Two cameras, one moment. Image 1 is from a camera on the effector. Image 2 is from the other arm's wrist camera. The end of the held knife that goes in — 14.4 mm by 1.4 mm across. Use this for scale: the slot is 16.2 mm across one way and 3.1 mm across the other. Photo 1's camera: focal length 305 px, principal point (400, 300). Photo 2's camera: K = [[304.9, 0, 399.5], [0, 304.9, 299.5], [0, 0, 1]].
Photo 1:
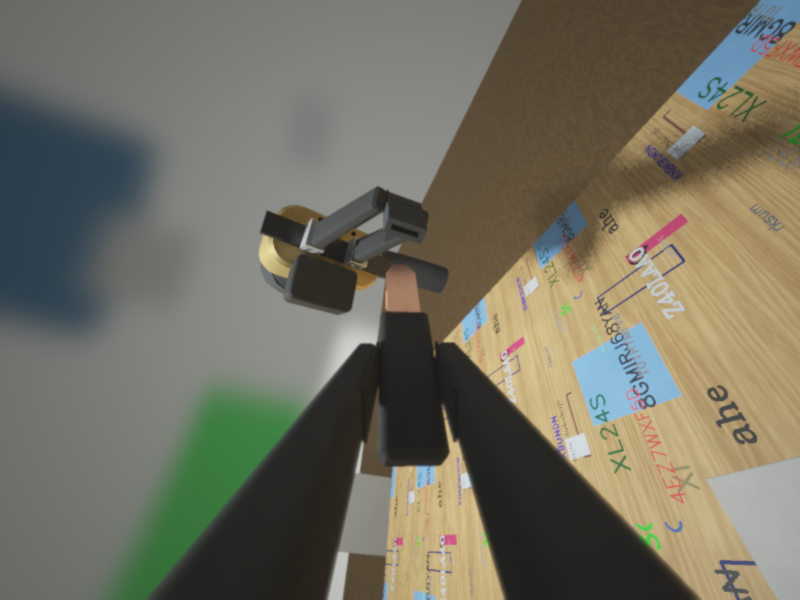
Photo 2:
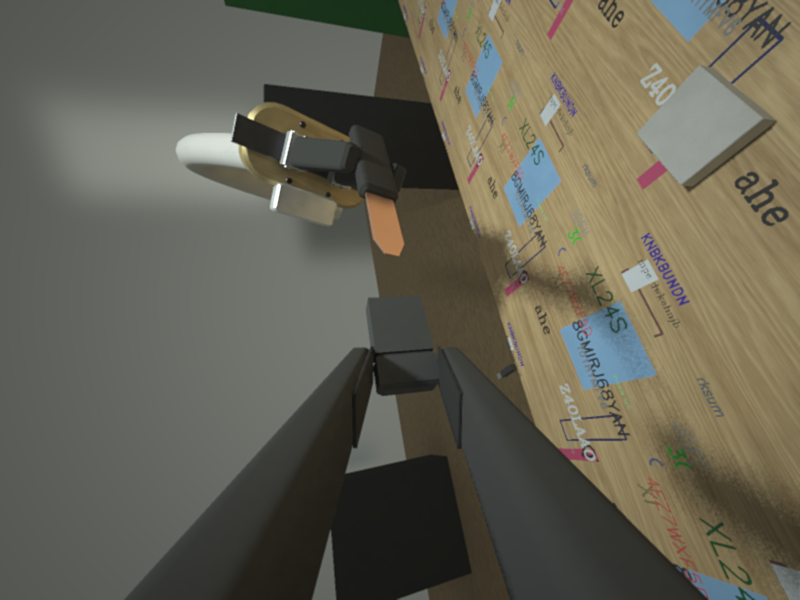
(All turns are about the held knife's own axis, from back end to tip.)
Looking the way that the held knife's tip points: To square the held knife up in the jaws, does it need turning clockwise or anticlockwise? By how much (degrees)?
5° anticlockwise
